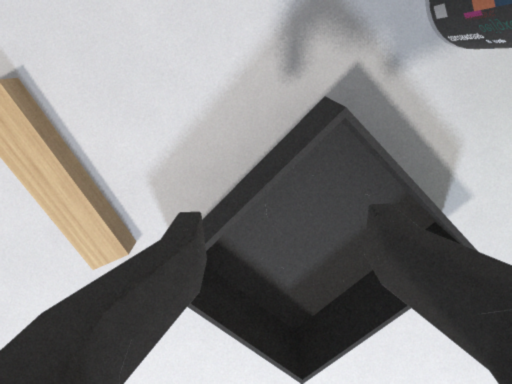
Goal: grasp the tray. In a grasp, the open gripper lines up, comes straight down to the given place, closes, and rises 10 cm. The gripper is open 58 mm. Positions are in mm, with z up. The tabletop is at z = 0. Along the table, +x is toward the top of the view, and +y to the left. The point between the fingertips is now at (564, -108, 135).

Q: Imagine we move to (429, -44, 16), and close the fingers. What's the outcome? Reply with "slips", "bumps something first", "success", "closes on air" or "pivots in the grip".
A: bumps something first
